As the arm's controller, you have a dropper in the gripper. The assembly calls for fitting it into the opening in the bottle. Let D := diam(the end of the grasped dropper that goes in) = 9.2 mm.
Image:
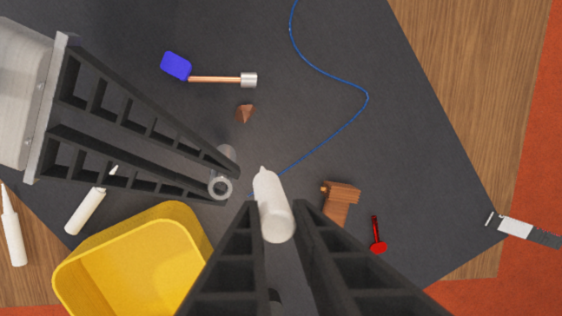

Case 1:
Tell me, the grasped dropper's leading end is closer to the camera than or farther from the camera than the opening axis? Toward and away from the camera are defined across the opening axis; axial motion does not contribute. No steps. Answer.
closer
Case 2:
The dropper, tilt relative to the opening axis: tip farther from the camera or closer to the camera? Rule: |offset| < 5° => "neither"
neither
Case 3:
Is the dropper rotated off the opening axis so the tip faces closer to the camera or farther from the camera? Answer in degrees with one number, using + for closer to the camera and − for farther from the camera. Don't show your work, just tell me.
-1.1
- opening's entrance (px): [220, 188]
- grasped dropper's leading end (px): [262, 167]
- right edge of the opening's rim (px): [228, 188]
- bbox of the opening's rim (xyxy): [212, 181, 228, 196]
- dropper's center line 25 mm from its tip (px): [265, 179]
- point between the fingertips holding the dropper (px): [274, 216]
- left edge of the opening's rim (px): [212, 188]
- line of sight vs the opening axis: 20.0°
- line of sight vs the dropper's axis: 15.7°
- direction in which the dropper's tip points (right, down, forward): [0.00, -0.38, 0.92]
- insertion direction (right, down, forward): [0.00, -0.40, 0.92]
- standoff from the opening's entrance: 5.4 mm
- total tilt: 1.2°
